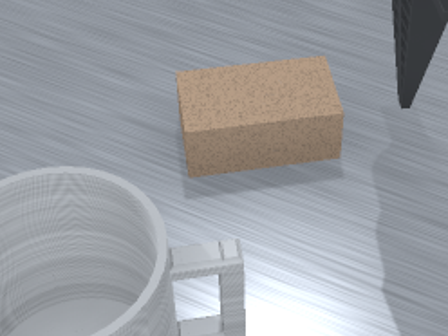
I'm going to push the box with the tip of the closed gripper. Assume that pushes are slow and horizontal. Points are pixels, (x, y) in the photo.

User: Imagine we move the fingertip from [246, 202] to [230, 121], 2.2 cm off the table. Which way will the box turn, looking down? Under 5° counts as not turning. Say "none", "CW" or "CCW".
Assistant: CW
